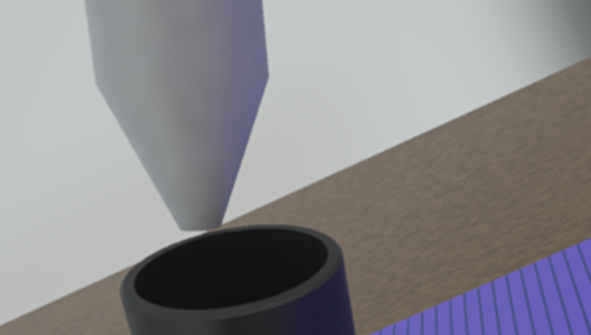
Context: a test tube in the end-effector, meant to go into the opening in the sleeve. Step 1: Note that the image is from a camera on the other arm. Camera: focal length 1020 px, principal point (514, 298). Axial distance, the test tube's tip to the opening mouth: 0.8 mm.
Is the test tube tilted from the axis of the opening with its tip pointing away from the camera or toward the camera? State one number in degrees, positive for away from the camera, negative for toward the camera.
-11

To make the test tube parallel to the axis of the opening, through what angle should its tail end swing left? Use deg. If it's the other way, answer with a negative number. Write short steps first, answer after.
Tip at (200, 227)
20 mm back along its center line: (182, 62)
If it were straight, that would be at (164, 67)
The difference has a component of 18.3 px right
At about 8.88 px/mm, that's 18.3 / 8.88 = 2.1 mm
Its tail end leans asin(2.1 / 20) = 6° that way, so its tip points left
Answer: 6

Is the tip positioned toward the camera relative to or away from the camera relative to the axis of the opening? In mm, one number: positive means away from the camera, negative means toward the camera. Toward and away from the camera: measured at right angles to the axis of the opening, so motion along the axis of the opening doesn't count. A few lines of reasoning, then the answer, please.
Tip at (200, 227), opening at (232, 265)
Gap along the axis ≈ 0.8 mm
Pushed straight in, it lands at (202, 233)
Its miss has a component of 37.1 px away from the camera
Scale that way ≈ 3.12 px/mm
Offset = 37.1 / 3.12 = 11.9 mm
Answer: 11.9
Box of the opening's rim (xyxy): [133, 228, 328, 310]
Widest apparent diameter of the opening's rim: 197 px
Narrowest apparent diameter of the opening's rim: 75 px
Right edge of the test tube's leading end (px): (221, 226)
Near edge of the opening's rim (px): (242, 305)
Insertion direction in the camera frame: [0.07, 0.89, 0.45]
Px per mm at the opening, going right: 9.0
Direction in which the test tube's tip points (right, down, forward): [0.03, 0.97, 0.25]
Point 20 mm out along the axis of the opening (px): (196, 95)
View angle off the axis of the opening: 67°
